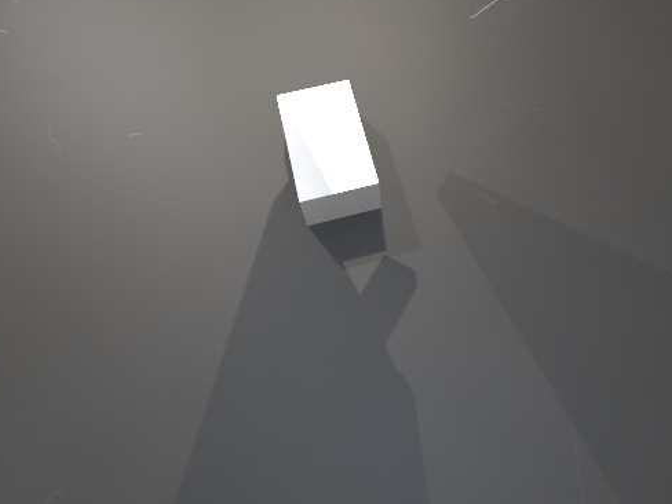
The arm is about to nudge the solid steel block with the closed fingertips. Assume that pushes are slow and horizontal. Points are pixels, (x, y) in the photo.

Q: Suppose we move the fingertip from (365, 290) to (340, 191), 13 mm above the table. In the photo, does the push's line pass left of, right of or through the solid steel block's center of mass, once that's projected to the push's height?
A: Through it

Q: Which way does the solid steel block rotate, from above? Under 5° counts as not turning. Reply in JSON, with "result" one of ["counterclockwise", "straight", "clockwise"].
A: {"result": "straight"}
